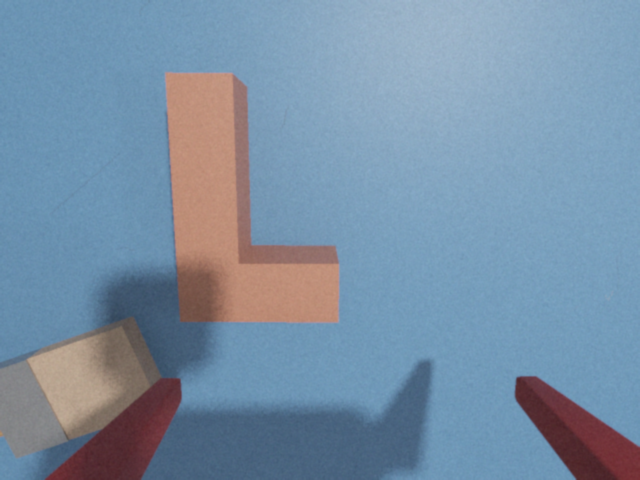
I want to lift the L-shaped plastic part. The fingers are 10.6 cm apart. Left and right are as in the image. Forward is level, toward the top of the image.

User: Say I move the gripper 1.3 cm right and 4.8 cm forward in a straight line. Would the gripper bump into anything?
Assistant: No
